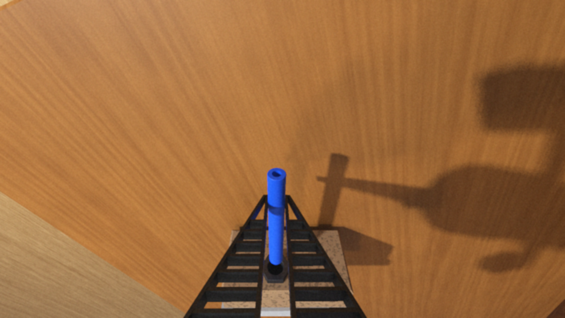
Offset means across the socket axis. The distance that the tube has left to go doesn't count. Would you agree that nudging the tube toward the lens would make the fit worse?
Yes
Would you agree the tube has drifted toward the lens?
Yes
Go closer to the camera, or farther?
Farther.
